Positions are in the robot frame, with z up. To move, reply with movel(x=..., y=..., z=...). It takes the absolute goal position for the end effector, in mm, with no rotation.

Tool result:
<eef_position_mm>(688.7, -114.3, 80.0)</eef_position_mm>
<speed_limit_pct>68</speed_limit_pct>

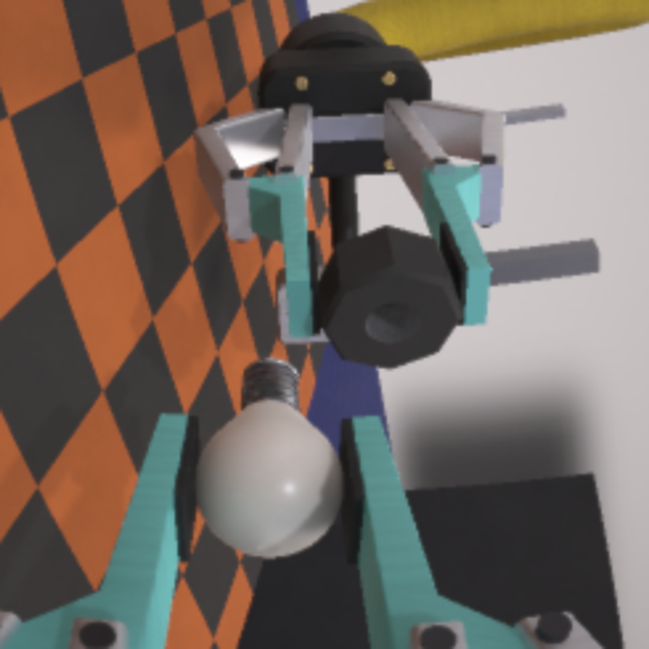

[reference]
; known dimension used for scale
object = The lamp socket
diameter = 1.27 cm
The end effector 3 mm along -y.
movel(x=688.7, y=-117.3, z=80.0)

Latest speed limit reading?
68%
